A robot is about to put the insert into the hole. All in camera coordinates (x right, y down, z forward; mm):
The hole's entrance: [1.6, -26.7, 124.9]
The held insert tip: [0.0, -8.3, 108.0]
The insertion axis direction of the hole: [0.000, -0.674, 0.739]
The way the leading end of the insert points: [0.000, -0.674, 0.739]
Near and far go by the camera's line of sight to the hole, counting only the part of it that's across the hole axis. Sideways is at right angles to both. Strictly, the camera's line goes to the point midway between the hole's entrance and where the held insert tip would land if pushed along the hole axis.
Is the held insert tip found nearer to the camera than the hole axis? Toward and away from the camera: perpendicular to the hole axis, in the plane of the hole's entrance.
no

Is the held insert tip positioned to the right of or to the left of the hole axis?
left

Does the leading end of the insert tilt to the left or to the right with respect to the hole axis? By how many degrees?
0°
